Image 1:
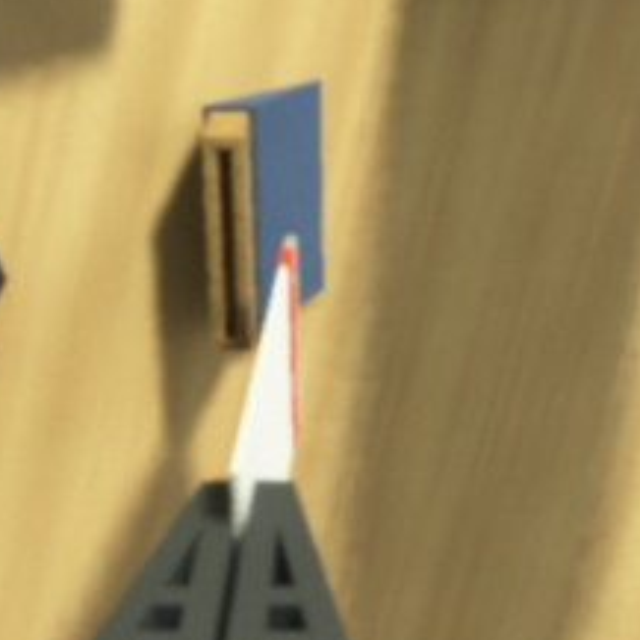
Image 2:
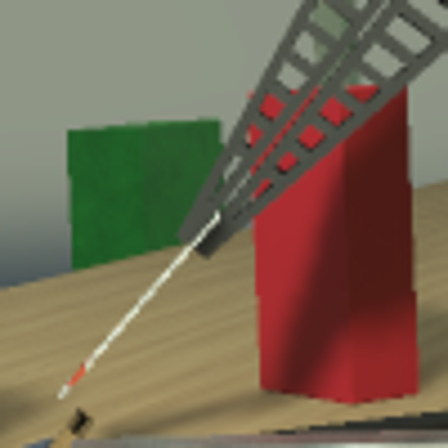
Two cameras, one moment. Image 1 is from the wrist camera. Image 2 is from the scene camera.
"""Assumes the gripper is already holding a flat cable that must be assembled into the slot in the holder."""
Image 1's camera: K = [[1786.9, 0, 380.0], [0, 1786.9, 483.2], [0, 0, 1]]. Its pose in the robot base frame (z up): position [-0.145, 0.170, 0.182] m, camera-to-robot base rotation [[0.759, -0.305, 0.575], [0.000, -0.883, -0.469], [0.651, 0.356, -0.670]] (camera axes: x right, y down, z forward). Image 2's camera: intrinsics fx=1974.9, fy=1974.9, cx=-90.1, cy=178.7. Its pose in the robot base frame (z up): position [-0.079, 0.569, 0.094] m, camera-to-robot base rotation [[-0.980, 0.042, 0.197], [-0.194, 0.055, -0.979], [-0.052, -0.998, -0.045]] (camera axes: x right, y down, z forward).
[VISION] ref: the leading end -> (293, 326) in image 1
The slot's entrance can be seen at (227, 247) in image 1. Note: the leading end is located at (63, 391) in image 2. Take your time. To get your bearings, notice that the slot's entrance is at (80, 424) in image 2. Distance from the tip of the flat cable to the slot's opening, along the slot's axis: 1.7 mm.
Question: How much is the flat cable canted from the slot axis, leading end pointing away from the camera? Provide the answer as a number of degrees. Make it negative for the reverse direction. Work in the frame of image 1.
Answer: -2
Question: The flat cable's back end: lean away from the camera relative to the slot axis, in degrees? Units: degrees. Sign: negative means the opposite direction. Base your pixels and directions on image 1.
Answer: 2
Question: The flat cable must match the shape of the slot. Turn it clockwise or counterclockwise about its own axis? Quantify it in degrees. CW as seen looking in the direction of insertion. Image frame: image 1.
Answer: 0°
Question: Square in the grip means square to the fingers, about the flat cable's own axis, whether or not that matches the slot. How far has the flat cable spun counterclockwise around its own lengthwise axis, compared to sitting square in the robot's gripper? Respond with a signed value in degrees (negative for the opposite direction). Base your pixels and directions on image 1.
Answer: 0
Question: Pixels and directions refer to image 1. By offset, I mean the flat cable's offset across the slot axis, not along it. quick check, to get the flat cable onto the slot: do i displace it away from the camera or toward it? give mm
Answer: toward the camera, 8 mm
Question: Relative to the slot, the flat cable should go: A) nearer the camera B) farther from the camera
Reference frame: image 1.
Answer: A
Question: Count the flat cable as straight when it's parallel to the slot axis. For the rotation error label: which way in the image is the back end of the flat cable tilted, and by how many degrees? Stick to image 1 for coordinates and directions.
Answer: Left, 2°
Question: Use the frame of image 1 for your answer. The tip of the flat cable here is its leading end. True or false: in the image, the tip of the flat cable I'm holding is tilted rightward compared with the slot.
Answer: True
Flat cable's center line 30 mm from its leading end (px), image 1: (270, 439)
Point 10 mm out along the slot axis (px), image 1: (220, 277)
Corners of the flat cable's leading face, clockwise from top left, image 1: (286, 235), (296, 235), (300, 412), (291, 412)
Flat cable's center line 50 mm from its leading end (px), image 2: (195, 240)
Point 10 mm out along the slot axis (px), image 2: (105, 393)
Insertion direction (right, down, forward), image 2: [-0.60, 0.78, 0.16]
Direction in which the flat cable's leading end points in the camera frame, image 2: [-0.64, 0.76, 0.14]
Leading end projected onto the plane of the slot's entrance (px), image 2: (59, 396)
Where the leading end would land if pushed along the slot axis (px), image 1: (294, 321)
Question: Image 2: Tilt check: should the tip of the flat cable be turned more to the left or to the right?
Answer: right
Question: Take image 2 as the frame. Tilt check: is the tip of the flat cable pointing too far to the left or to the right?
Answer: left
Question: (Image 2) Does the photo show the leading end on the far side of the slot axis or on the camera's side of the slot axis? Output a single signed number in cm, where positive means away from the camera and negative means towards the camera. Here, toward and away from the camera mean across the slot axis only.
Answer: 1.0
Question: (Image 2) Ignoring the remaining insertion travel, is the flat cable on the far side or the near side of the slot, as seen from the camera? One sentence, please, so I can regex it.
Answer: It is on the far side.
